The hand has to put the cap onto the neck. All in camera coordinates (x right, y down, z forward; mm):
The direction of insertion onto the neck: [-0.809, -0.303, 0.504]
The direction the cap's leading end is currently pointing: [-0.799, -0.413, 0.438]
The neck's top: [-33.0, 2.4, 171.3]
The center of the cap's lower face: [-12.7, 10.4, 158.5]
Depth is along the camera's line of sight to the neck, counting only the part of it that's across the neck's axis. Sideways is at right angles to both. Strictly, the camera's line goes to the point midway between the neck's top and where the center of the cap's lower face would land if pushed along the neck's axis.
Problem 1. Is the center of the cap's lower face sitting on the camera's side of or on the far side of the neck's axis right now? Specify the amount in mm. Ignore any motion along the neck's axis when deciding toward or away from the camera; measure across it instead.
0 mm
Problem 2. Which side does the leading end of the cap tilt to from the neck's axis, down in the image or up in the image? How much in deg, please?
Up, 6°
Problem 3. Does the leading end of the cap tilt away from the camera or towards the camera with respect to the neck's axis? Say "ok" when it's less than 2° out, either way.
Towards
